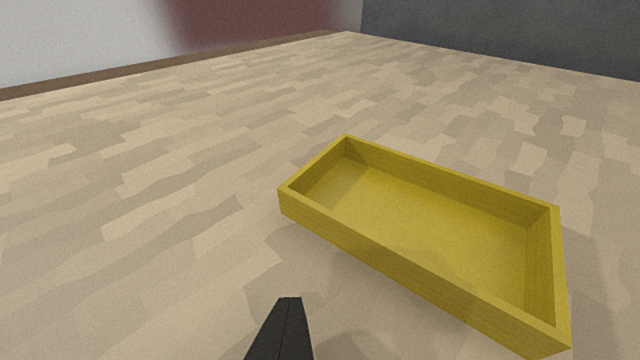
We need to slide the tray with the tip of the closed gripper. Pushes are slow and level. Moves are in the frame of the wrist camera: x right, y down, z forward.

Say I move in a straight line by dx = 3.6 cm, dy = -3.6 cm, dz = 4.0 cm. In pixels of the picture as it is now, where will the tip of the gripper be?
[365, 206]

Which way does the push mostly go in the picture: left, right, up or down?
up

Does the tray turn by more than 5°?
Yes.

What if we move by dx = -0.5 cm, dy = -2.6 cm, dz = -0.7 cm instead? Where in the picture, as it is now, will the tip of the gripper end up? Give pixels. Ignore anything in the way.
[275, 251]
